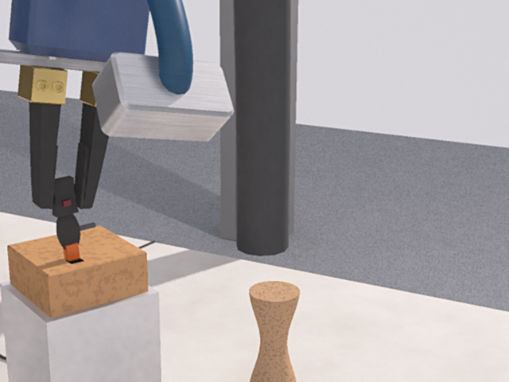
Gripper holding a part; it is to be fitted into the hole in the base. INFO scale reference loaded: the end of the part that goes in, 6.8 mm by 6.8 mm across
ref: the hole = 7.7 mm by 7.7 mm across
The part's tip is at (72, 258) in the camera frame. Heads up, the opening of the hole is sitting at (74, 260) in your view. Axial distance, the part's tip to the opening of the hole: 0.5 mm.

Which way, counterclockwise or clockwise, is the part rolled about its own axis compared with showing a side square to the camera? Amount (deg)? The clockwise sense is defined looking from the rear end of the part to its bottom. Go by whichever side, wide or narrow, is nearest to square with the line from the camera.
Unclear from this view: probably between 8° counterclockwise and 44° counterclockwise. I'd look again from closer, or from another side.

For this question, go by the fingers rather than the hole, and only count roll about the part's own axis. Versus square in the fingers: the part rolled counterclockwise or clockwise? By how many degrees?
Can't tell exactly from this view: somewhere between 22° clockwise and 14° counterclockwise. I'd look again from closer, or from another side.

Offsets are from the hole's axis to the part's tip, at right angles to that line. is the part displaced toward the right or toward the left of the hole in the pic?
toward the left

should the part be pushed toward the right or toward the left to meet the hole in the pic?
toward the right

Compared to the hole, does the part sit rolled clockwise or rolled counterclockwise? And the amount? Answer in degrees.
Unclear from this view: somewhere between 19° clockwise and 17° counterclockwise. I'd look again from closer, or from another side.

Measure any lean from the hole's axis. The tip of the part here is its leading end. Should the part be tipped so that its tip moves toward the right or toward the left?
Its tip should move toward the left.

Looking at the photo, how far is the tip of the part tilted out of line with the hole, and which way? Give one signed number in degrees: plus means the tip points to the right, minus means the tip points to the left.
5°

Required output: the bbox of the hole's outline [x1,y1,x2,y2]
[64, 256, 84, 264]

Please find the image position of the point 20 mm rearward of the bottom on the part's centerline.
(66, 222)

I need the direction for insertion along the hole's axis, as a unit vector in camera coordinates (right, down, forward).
[-0.01, 0.96, 0.29]

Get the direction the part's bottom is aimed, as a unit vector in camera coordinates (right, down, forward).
[0.08, 0.96, 0.27]

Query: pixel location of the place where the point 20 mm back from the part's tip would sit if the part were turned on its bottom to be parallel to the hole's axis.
(70, 222)

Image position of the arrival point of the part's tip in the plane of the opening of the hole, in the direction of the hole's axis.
(72, 259)
